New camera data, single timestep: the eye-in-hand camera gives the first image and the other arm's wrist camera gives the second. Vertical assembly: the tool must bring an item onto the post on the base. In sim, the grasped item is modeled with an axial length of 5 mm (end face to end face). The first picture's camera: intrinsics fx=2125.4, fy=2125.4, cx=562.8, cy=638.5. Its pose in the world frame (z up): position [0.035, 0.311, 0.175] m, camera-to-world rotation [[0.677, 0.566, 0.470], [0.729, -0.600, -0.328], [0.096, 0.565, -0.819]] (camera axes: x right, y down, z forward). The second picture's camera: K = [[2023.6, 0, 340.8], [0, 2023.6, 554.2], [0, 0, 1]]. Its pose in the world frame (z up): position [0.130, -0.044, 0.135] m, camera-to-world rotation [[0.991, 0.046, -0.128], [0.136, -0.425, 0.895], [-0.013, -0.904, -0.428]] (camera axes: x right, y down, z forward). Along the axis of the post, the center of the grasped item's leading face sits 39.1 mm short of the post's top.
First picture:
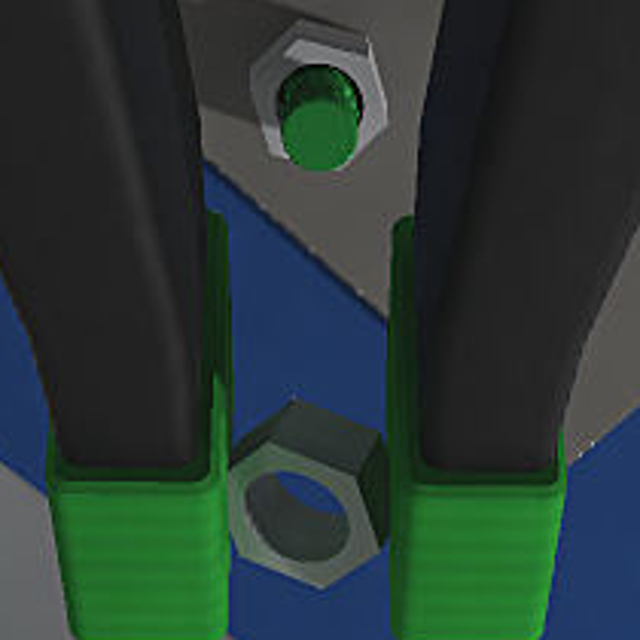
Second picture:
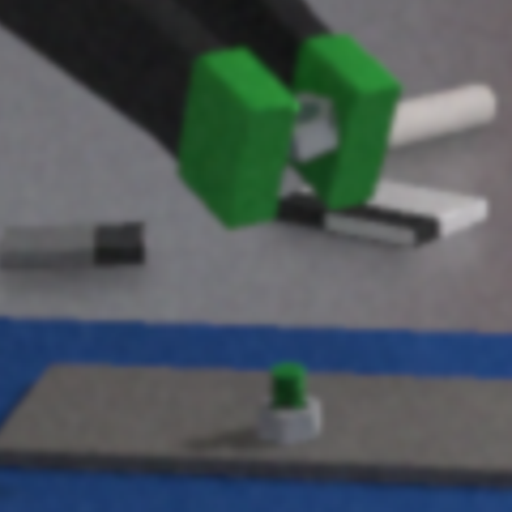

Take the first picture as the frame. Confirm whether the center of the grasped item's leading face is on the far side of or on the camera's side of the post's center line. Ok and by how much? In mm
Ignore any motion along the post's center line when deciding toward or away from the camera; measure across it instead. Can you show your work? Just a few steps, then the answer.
The first picture: leading end at (324, 469), post at (319, 136)
The second picture: leading end at (306, 142), post at (287, 368)
Let g be the gap along the axis, d the offset away from the first picture's camera, and s the offset to the right in the first picture
s ≈ 0.1 mm
In the first picture it looks 20.2 mm out along the axis: 0.36 g + 0.93 d = 20.2
In the second picture it looks 34.9 mm out along the axis: 0.94 g - 0.28 d + 0.19 s = 34.9
Solving: g = 39.1 mm, d = 6.6 mm
Final answer: 6.6 mm to the far side

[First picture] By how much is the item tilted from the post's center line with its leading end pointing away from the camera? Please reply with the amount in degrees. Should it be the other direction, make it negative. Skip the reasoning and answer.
-8

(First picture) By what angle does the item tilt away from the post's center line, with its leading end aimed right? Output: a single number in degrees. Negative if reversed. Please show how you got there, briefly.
Leading end at (324, 469)
10 mm back along its center line: (267, 566)
If it were straight, that would be at (324, 554)
The difference has a component of 58.1 px left
At about 17.11 px/mm, that's 58.1 / 17.11 = 3.4 mm
Its tail end leans asin(3.4 / 10) = 20° that way, so its leading end points right
Final answer: 20
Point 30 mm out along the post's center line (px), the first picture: (320, 310)
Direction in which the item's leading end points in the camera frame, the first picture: [0.25, -0.64, 0.73]
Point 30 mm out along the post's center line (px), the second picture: (282, 190)
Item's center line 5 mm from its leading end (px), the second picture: (298, 114)
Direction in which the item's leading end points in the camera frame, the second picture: [0.21, 0.71, 0.67]
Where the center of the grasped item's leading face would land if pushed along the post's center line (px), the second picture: (310, 379)
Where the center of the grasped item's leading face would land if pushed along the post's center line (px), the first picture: (322, 217)

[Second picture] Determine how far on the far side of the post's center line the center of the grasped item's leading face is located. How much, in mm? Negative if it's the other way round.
-5.3

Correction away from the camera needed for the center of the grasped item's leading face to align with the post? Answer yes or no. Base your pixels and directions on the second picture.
Yes

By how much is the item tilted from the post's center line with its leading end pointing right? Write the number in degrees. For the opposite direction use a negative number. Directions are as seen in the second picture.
12
